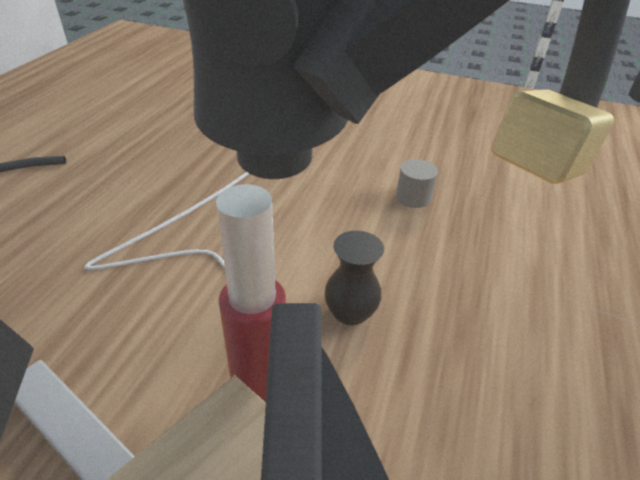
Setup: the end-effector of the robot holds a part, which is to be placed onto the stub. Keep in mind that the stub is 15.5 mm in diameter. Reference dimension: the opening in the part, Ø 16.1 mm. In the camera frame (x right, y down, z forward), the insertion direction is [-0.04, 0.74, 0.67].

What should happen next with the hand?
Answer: Tilt the part's rear end 5° away from the viewer, pivoting on its bottom. Move the part 9.1 mm to the left and 6.1 mm toward the viewer. Then push it straight on.
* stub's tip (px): (244, 200)
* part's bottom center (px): (274, 156)
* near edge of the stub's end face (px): (244, 217)
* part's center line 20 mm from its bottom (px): (271, 89)
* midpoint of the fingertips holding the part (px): (265, 63)
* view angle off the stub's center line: 54°
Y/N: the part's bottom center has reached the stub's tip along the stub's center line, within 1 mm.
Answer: no
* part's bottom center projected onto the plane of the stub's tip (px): (275, 186)
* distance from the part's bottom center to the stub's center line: 11.0 mm
